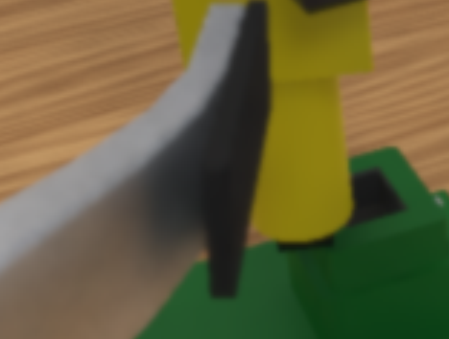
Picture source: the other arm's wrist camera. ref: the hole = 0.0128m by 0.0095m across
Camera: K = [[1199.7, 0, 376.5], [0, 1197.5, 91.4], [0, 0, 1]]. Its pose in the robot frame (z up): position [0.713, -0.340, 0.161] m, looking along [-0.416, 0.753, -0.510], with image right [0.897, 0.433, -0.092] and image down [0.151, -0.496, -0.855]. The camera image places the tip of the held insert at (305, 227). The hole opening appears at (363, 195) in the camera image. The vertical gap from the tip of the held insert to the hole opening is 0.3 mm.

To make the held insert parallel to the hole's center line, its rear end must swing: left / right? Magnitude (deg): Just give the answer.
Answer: 1° left
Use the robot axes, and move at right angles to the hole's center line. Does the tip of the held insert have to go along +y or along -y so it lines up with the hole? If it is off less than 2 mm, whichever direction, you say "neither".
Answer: +y
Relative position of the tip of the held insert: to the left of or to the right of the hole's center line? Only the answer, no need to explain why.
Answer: Left
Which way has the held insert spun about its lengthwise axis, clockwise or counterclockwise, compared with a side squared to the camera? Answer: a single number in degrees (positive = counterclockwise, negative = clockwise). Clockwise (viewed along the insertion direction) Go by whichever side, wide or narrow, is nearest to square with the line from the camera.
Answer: -2
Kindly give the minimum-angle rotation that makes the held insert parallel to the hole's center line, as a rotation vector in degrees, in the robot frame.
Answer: [1, 0, 0]
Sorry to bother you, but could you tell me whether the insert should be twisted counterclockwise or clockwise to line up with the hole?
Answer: Counterclockwise
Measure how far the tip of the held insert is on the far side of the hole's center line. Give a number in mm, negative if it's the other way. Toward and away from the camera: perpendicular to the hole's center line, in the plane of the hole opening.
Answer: -6.7
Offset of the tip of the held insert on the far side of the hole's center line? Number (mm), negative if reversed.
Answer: -6.7
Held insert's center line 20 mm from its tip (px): (291, 120)
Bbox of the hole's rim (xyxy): [323, 168, 404, 225]
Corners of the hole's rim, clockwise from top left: (323, 183), (377, 168), (404, 208), (348, 225)
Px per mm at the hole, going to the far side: 3.6
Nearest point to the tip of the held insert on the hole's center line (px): (363, 194)
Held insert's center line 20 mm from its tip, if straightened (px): (288, 121)
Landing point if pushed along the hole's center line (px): (305, 229)
